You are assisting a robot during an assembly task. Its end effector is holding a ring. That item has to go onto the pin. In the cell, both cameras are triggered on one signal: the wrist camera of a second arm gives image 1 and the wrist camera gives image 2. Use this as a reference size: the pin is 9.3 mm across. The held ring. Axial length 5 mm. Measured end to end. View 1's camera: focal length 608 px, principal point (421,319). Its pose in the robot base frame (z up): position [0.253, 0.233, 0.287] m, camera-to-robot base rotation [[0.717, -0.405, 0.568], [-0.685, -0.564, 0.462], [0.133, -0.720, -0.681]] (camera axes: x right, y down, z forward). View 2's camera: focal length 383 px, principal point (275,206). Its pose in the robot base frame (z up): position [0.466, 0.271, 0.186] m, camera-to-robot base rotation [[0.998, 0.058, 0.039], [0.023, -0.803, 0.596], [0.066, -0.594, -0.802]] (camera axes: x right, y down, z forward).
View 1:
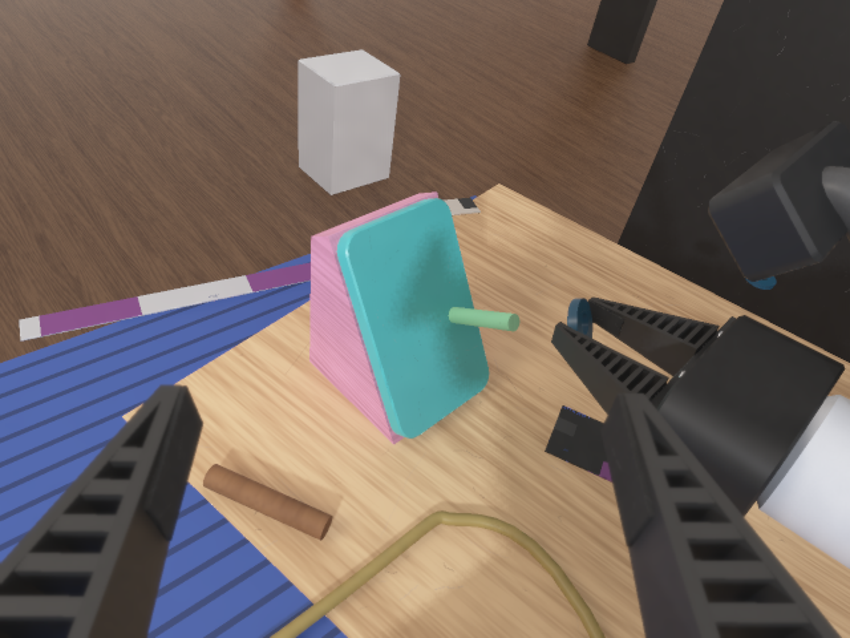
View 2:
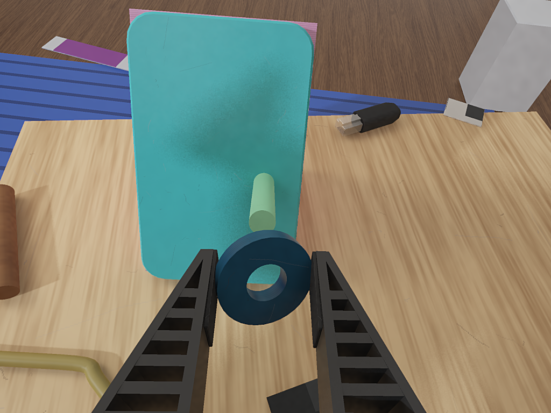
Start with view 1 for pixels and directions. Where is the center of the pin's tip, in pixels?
(513,322)
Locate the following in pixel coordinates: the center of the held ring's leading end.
(575,324)
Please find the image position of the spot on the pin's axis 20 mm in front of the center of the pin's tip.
(544,326)
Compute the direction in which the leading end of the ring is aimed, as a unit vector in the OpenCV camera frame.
[-0.84, 0.05, 0.54]
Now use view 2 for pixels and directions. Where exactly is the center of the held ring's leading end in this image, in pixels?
(261,273)
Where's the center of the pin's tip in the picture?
(262,222)
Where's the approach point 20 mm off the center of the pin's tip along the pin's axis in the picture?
(261,250)
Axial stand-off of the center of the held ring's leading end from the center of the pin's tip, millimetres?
38.7 mm
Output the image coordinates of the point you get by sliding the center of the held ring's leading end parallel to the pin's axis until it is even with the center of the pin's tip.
(263,213)
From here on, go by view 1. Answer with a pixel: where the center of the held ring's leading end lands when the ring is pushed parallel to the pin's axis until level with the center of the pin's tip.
(512,316)
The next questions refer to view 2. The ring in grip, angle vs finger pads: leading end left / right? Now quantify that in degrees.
18.7 deg left
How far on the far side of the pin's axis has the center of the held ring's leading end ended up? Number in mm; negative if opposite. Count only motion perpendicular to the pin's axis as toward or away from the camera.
-3.4
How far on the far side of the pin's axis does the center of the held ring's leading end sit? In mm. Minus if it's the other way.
-3.4
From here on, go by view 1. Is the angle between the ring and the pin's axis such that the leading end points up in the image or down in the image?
Down
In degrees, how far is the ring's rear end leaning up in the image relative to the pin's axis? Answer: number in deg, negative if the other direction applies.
9.3
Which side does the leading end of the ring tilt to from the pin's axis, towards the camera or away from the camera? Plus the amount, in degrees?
16.2 deg towards
